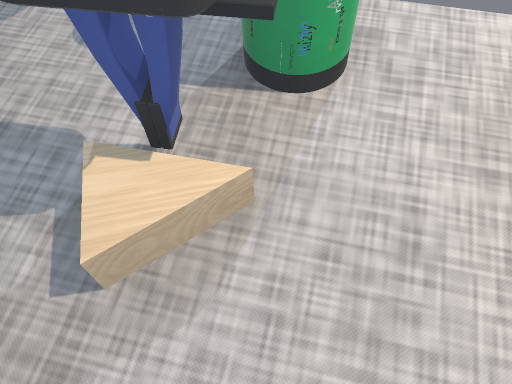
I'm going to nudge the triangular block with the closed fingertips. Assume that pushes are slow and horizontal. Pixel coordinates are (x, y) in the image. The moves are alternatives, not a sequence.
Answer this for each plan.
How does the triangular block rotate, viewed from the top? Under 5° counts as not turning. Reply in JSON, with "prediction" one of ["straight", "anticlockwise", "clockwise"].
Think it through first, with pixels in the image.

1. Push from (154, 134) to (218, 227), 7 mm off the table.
Center of mass: (148, 204)
Looking along the push, its line passes 23 mm left of the center of mass.
Pushing on the left turns it clockwise.
Answer: {"prediction": "clockwise"}

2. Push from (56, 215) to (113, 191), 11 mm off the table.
Center of mass: (148, 204)
Looking along the push, its line passes 19 mm left of the center of mass.
Pushing on the left turns it clockwise.
Answer: {"prediction": "clockwise"}

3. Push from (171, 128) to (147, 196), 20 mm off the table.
Center of mass: (148, 204)
The line of the push goes through the center of mass.
That leaves almost no lever to turn it.
Answer: {"prediction": "straight"}

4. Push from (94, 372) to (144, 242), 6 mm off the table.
Center of mass: (148, 204)
Looking along the push, its line passes 1 mm right of the center of mass.
The fingertip meets that side 46° from head-on, so it slides along it, and the force ends up left of the center of mass.
That turns it clockwise.
Answer: {"prediction": "clockwise"}

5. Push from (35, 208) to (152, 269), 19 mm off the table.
Center of mass: (148, 204)
Looking along the push, its line passes 27 mm right of the center of mass.
Pushing on the right turns it counterclockwise.
Answer: {"prediction": "anticlockwise"}

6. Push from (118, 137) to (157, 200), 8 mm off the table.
Center of mass: (148, 204)
Looking along the push, its line passes 6 mm left of the center of mass.
The fingertip meets that side 46° from head-on, so it slides along it, and the force ends up near the center of mass.
Answer: {"prediction": "straight"}
